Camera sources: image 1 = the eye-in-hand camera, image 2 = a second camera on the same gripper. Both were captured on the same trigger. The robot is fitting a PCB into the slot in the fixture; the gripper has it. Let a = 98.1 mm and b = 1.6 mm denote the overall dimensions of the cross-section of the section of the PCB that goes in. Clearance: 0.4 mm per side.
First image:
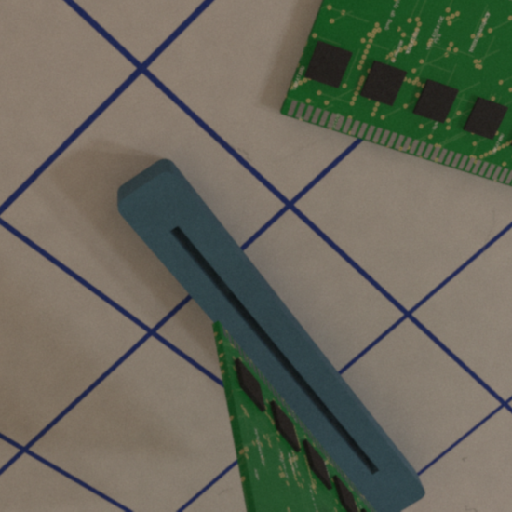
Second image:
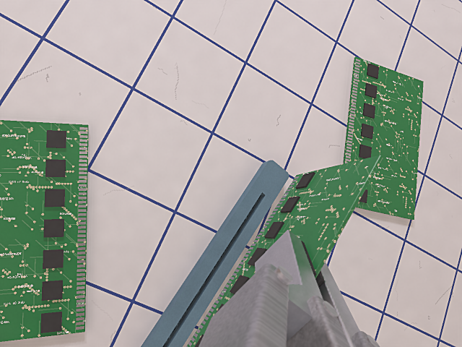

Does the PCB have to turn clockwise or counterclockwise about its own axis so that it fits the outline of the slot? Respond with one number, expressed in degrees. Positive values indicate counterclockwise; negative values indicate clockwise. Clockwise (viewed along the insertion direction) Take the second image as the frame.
1
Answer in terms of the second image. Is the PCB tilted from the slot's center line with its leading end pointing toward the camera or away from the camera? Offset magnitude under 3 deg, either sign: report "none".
none
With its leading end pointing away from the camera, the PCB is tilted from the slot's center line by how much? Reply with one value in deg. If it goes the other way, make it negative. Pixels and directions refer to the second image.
-2
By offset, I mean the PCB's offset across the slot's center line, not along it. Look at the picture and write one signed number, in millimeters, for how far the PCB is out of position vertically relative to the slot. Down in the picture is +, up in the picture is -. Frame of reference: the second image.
-9.9 mm
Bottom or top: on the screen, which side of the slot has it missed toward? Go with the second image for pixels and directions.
top
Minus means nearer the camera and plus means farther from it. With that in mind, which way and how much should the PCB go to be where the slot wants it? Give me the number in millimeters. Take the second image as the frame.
-4.1 mm
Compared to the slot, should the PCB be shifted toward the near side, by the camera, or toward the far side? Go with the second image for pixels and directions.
Toward the near side, 4.1 mm.
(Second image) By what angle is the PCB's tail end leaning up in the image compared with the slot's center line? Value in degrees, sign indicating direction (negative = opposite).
1
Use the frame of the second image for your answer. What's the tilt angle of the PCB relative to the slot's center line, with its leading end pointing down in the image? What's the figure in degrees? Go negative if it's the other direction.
1
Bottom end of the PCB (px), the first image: (326, 455)
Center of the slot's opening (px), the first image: (286, 364)
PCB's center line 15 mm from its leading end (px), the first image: (340, 502)
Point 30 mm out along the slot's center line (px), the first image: (310, 440)
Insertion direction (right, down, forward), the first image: [-0.21, -0.46, 0.86]
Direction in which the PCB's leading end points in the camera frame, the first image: [-0.20, -0.49, 0.85]
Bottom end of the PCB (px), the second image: (244, 258)
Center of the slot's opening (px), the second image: (214, 271)
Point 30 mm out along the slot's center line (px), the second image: (234, 278)
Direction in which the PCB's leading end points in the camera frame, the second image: [-0.37, 0.13, 0.92]
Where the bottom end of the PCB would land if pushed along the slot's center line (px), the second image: (226, 254)
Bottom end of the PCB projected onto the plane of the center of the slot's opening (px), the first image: (304, 391)
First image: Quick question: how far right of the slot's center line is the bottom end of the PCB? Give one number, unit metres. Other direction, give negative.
0.0025
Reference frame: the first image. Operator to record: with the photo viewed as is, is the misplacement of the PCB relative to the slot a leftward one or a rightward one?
Rightward
